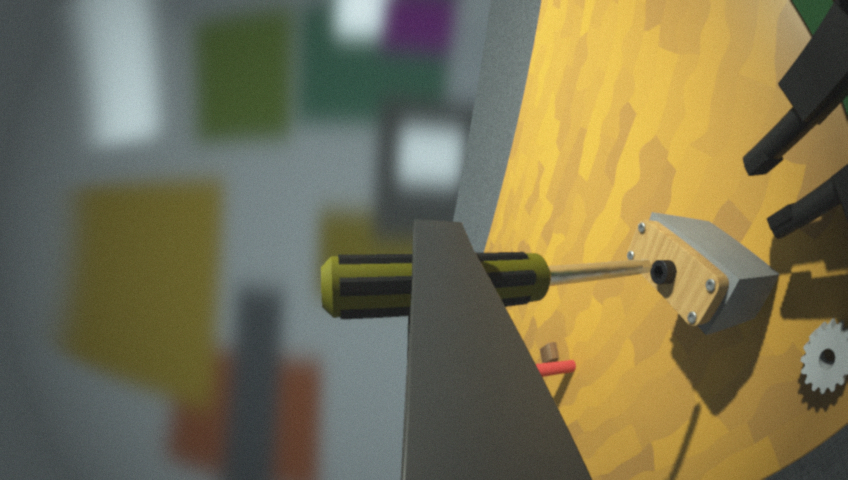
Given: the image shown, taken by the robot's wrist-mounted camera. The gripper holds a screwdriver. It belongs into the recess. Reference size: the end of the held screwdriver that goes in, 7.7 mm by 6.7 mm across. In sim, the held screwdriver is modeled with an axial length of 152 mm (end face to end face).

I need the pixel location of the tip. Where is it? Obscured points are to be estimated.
[646, 266]
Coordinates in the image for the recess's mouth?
[658, 272]
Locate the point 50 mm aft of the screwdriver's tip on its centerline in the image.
[586, 272]
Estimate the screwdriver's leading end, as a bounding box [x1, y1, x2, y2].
[641, 260, 651, 271]
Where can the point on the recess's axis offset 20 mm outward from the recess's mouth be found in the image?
[636, 272]
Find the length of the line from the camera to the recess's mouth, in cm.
20.0 cm
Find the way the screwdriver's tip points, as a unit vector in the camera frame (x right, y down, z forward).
[0.95, 0.00, 0.31]
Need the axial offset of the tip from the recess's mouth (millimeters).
23 mm
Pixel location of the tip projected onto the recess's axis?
[632, 272]
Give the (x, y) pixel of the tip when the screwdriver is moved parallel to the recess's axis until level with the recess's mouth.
[671, 265]
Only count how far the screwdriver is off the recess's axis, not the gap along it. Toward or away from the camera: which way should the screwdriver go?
Away from the camera
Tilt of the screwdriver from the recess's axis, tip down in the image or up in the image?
Up
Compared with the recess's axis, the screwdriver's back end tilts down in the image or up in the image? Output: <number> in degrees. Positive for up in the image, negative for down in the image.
-3
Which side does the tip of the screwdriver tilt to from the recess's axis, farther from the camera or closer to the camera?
Farther
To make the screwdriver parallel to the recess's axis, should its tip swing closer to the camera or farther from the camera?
Closer
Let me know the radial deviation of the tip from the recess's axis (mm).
11 mm
